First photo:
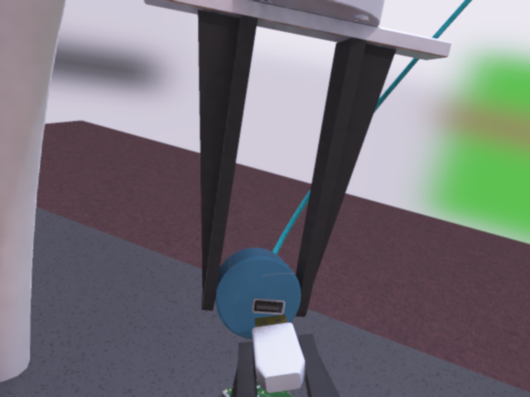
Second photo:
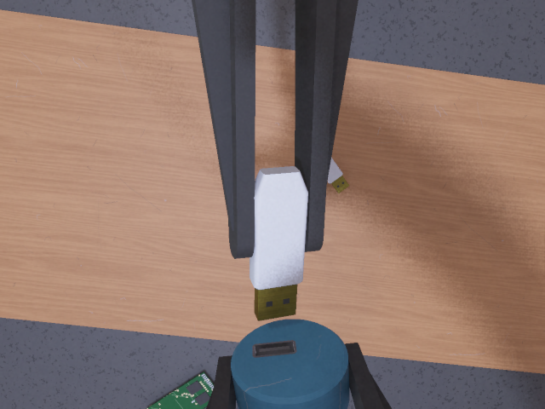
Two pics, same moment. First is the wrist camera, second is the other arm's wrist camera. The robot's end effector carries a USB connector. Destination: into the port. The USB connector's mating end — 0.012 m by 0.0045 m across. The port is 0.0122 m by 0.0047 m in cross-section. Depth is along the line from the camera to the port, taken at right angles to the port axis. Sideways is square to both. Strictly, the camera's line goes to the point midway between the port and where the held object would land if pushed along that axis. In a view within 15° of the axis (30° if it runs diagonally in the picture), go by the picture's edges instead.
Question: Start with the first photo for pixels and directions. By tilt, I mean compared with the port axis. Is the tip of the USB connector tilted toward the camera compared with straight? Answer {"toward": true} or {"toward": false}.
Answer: {"toward": false}

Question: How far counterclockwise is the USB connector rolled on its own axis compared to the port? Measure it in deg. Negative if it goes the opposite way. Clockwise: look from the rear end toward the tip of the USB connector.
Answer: 14.7

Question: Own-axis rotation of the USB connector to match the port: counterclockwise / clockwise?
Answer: clockwise

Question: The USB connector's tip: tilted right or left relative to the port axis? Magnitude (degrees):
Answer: 5.7° right

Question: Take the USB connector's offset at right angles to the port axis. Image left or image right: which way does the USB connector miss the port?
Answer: Image left

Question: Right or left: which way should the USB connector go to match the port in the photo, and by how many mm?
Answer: Right, 2.1 mm

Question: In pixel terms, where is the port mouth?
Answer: [268, 306]

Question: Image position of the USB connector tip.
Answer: [270, 321]

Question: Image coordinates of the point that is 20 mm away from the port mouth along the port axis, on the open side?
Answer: [279, 325]

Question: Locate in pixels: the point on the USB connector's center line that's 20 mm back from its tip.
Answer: [275, 343]

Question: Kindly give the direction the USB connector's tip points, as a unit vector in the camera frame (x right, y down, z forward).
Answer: [-0.07, -0.10, 0.99]

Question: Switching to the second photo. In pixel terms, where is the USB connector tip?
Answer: [275, 313]

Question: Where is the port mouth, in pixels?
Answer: [274, 348]

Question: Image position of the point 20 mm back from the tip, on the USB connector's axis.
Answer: [276, 256]

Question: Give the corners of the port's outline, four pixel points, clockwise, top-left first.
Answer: [254, 345], [293, 341], [294, 352], [254, 356]

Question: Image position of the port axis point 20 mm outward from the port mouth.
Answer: [267, 295]

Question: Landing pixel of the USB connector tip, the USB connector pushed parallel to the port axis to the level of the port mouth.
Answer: [278, 344]

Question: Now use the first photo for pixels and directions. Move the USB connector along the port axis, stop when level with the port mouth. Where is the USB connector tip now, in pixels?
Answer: [264, 310]

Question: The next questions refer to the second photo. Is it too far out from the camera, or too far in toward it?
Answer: Too far out from the camera, 1.6 mm.
